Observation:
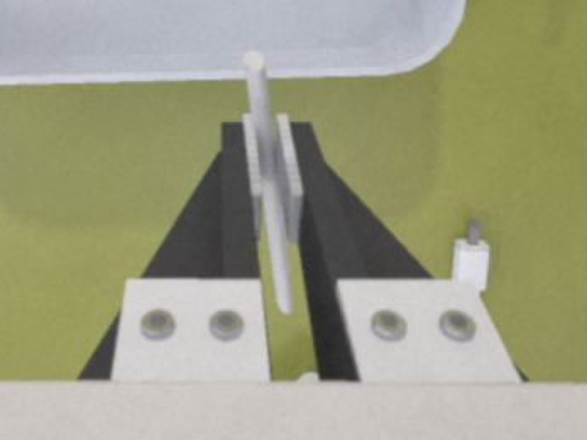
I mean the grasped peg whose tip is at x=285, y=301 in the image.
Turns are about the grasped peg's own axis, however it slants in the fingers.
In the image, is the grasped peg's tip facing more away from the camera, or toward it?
away
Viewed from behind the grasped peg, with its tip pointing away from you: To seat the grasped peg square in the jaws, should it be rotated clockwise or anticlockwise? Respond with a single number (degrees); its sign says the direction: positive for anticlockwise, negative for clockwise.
-9.0
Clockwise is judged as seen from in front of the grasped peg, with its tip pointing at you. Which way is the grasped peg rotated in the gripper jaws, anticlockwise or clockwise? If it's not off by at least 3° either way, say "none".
clockwise
